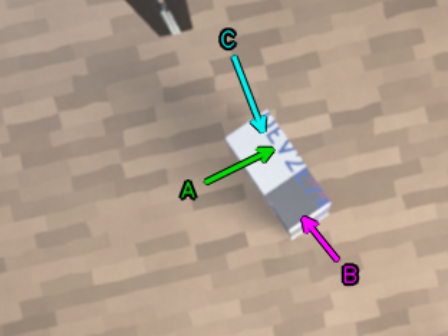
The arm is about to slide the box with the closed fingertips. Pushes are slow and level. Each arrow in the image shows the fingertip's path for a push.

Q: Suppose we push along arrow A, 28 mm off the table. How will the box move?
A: It slides, and turns clockwise by about 45° (seen from above).
